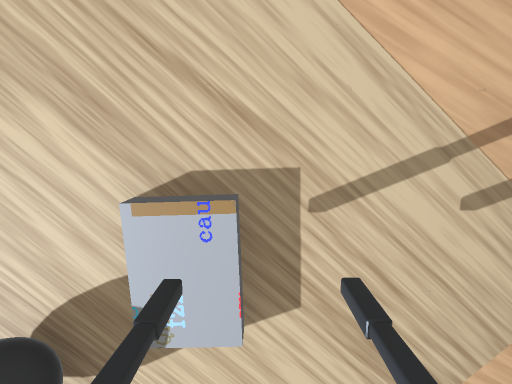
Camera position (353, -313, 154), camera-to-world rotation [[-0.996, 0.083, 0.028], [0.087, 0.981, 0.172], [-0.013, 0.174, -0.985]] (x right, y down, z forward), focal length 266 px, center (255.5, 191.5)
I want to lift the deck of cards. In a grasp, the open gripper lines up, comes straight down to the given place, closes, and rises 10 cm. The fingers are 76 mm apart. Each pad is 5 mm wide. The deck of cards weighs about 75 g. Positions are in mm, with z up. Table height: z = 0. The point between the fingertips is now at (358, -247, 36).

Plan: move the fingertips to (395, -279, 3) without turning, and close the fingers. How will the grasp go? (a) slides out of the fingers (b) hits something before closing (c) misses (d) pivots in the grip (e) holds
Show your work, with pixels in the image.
Open fingertips: (129, 211) and (257, 210)
Their height above the table: 3 mm
Way in: clear.
The fingers overlap it by 15 mm from their tips.
Width at the pads: 61 mm
Once gripped, the pads press on it head-on.
Weight: about 75 g
Center of mass: (187, 271), 35 mm horizontally from the middle of where it's gripped
The pads can hold that.
Answer: e
